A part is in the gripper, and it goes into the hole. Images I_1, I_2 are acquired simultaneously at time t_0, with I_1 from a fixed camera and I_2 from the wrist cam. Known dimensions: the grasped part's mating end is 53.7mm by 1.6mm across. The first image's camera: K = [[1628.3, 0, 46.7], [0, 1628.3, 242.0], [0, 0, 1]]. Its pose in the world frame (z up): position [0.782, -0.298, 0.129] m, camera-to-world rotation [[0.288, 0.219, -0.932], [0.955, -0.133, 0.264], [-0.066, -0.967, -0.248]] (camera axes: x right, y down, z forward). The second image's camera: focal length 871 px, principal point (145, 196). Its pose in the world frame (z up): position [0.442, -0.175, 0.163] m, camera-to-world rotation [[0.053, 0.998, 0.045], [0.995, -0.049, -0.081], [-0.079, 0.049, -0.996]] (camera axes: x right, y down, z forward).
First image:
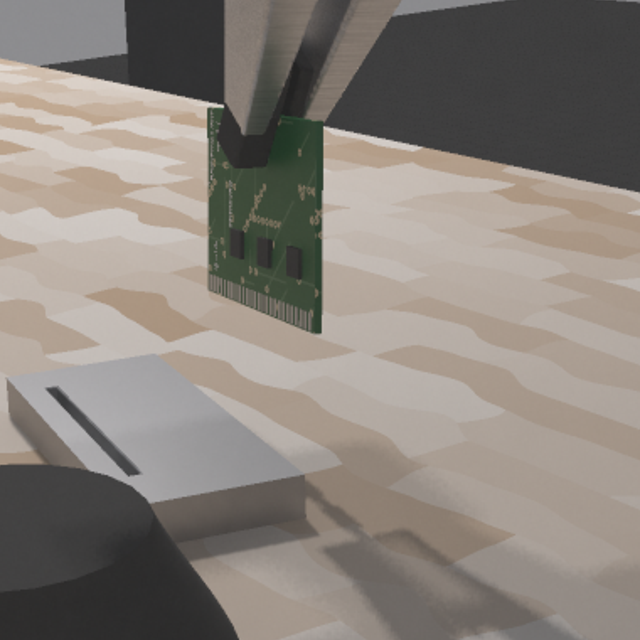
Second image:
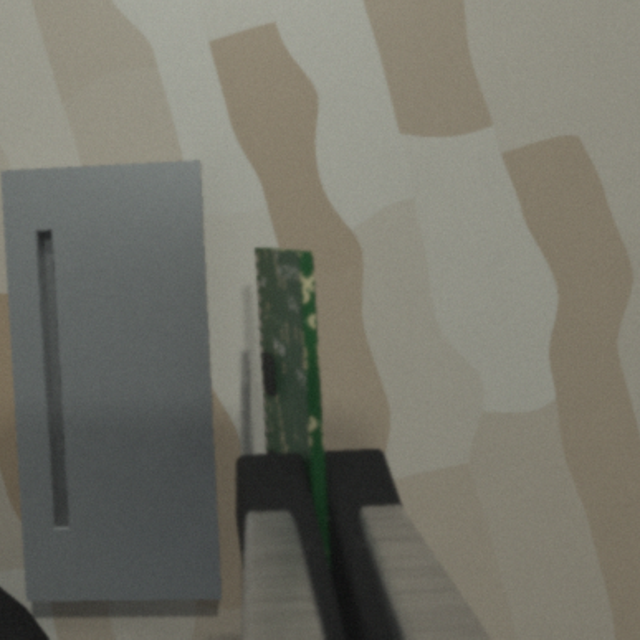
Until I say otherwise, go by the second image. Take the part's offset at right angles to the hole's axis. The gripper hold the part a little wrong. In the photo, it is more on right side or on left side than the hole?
Right side

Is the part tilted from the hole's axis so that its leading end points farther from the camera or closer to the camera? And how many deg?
farther, 6°

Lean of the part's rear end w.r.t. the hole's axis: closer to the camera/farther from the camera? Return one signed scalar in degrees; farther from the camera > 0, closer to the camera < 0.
-6

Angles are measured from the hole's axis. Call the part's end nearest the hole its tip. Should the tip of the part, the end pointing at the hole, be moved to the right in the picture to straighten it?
Yes
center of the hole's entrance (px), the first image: (90, 427)
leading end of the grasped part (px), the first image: (260, 310)
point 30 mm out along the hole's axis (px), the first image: (81, 287)
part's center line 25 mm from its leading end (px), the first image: (260, 190)
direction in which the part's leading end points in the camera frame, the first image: [0.02, 0.99, 0.14]
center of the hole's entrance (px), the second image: (52, 380)
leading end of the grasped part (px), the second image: (269, 419)
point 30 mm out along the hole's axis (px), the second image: (14, 433)
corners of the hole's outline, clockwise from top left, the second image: (37, 231), (50, 231), (67, 527), (54, 527)
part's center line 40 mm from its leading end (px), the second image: (318, 496)
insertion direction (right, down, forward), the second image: [0.08, -0.05, 1.00]
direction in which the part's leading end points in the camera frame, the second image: [0.01, 0.05, 1.00]
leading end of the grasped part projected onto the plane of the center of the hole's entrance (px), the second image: (262, 385)
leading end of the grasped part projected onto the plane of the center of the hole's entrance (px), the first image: (263, 401)

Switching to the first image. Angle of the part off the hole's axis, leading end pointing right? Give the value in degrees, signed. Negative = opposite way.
-2

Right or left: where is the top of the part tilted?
right

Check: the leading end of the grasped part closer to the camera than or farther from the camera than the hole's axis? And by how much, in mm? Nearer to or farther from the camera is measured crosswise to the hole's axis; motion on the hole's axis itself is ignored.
farther, 11.0 mm

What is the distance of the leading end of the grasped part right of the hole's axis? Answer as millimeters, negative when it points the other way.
36.1

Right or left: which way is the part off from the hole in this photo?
It's off to the right.
